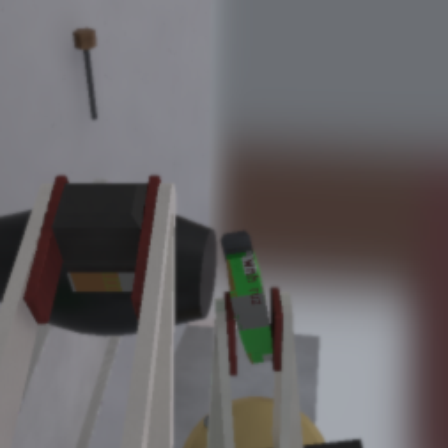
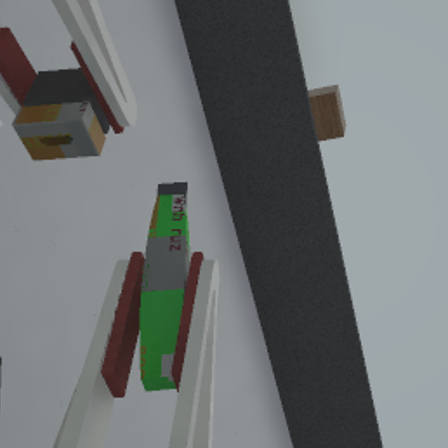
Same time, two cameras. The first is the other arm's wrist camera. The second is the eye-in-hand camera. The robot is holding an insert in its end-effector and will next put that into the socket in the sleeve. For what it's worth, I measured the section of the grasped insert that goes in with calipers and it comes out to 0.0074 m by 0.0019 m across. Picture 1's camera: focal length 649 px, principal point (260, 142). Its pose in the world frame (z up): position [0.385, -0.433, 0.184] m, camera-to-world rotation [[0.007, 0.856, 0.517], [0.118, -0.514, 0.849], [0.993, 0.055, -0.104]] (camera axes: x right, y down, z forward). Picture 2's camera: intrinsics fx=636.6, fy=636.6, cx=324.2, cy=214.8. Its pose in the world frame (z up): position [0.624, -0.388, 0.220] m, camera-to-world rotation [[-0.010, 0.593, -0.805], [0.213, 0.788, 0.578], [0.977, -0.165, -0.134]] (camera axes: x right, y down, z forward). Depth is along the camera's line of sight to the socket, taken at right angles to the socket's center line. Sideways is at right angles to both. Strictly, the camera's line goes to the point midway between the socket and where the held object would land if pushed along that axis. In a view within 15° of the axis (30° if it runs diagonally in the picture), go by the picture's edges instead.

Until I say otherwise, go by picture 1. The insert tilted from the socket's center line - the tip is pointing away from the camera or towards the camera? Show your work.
Tip at (234, 234)
50 mm back along its center line: (258, 343)
If it were straight, that would be at (239, 341)
The difference has a component of 6.0 px towards the camera
At about 3.01 px/mm, that's 6.0 / 3.01 = 2.0 mm
Its rear end leans asin(2.0 / 50) = 2° that way, so its tip points away from the camera
So: Away
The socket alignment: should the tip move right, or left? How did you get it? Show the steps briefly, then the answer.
Tip at (234, 234), socket at (117, 269)
Gap along the axis ≈ 4.2 mm
Pushed straight in, it lands at (234, 223)
Its miss has a component of 122.1 px right
Scale that way ≈ 4.26 px/mm
Offset = 122.1 / 4.26 = 28.7 mm
So: Left
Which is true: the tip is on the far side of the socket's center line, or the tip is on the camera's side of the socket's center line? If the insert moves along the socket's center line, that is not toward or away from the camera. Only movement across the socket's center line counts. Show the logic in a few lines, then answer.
Picture 1: tip at (234, 234), socket at (117, 269)
Picture 2: tip at (173, 185), socket at (56, 141)
Let g be the gap along the axis, d the offset away from picture 1's camera, and s the offset to the right in picture 1
s ≈ 28.7 mm
In picture 1 it looks -0.5 mm out along the axis: 0.62 g - 0.78 d + 0.12 s = -0.5
In picture 2 it looks -0.7 mm out along the axis: 0.72 g + 0.62 d - 0.31 s = -0.7
Solving: g = 4.2 mm, d = 8.4 mm
So: Far side
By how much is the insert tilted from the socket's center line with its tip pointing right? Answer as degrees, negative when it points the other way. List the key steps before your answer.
Tip at (234, 234)
50 mm back along its center line: (258, 343)
If it were straight, that would be at (239, 341)
The difference has a component of 18.4 px right
At about 3.32 px/mm, that's 18.4 / 3.32 = 5.5 mm
Its rear end leans asin(5.5 / 50) = 6° that way, so its tip points left
So: -6
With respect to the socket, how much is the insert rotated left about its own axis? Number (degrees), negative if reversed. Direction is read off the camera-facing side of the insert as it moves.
-6
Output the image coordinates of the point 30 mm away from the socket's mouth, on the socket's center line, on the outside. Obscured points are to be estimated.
(134, 339)
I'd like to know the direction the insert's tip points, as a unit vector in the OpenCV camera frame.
[-0.12, -0.74, -0.66]
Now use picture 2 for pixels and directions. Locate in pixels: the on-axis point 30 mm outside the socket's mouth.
(17, 233)
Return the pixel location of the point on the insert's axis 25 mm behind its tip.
(168, 259)
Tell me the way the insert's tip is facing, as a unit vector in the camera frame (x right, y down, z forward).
[-0.12, -0.72, 0.69]
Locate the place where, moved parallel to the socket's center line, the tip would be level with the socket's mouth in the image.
(175, 173)
